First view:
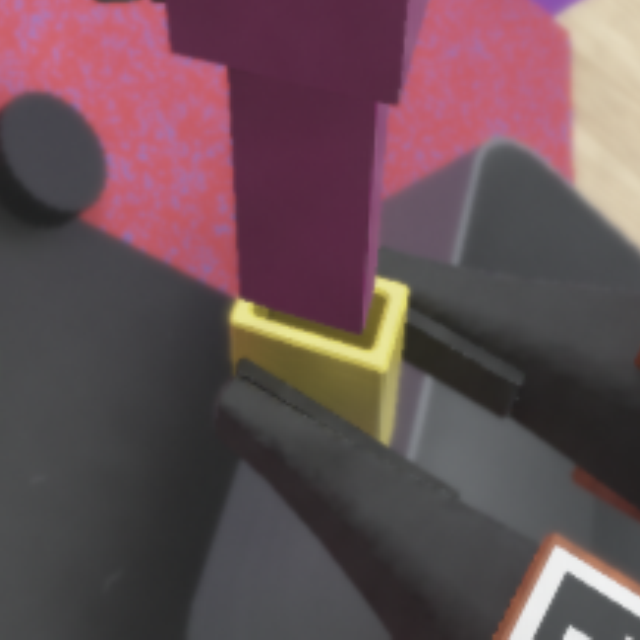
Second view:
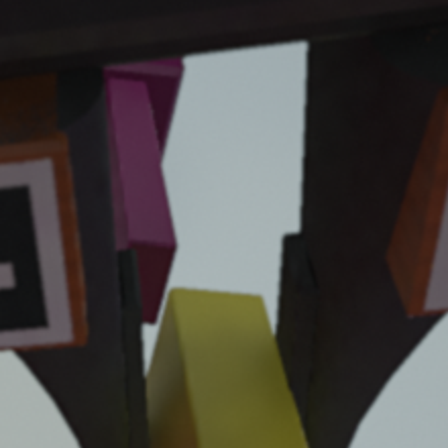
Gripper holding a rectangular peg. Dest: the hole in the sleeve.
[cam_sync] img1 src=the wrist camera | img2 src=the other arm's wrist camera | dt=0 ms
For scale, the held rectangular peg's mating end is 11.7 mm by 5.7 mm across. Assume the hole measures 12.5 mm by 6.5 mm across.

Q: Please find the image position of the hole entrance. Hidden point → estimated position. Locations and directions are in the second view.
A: (199, 348)
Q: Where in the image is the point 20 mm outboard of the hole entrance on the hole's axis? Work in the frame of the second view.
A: (179, 249)
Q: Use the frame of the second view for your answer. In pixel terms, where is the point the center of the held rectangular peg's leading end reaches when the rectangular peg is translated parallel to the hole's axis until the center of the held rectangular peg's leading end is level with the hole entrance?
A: (152, 343)
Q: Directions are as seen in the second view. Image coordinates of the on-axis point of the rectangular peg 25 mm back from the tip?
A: (128, 179)
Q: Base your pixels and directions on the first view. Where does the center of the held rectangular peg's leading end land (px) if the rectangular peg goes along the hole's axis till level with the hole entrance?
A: (306, 348)
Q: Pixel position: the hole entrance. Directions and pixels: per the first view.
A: (318, 303)
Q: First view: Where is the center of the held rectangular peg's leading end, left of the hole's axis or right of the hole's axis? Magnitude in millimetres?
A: Left, 1 mm
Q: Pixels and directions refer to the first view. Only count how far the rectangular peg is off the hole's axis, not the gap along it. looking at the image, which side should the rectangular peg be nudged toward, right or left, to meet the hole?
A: right
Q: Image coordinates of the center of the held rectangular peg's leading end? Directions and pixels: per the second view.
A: (143, 285)
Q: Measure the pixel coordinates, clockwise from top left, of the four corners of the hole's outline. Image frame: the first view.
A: (268, 259), (387, 294), (372, 350), (250, 312)
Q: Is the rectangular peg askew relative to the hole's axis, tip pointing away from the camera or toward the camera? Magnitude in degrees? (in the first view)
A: 0°
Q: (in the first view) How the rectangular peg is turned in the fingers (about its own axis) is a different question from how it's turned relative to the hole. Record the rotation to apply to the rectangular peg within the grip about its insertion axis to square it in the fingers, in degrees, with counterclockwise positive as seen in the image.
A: +21°
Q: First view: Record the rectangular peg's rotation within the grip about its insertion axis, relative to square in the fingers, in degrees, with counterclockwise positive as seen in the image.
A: -21°
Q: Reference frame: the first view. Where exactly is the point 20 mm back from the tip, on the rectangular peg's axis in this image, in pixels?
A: (308, 176)
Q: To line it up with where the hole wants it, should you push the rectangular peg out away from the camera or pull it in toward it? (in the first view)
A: Push out
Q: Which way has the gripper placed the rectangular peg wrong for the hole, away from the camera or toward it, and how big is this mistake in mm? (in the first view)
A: Toward the camera, 5 mm.
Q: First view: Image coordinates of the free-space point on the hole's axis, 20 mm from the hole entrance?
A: (321, 197)
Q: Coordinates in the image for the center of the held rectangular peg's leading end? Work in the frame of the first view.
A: (306, 293)
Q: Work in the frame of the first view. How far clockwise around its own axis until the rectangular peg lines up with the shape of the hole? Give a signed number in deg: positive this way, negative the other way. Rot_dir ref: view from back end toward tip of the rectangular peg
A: +1
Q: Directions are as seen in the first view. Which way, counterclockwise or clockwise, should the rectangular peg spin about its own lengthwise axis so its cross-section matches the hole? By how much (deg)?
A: Clockwise, 1°
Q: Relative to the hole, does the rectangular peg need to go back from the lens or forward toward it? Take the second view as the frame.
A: Back from the lens, 2 mm.
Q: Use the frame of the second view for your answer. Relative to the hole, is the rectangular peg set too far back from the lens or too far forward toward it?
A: Too far forward toward the lens, 2 mm.
